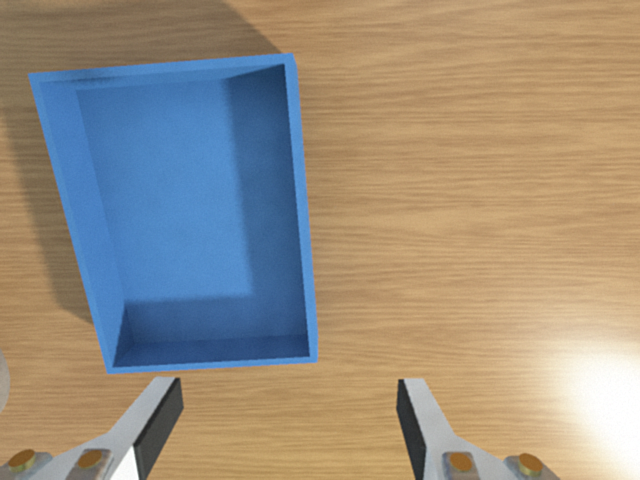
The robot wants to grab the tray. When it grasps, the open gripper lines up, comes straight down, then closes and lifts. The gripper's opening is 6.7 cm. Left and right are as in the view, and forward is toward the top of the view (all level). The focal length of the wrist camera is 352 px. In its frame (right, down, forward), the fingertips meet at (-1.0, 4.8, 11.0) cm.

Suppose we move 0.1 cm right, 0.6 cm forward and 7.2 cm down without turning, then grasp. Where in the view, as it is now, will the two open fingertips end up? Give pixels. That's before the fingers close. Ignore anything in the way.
(237, 285) and (369, 285)

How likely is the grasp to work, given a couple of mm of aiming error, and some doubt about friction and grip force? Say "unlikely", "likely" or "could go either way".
unlikely

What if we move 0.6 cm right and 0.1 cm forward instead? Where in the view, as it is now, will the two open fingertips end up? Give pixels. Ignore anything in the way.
(201, 391) and (415, 392)

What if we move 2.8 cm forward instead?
(172, 312) and (402, 313)
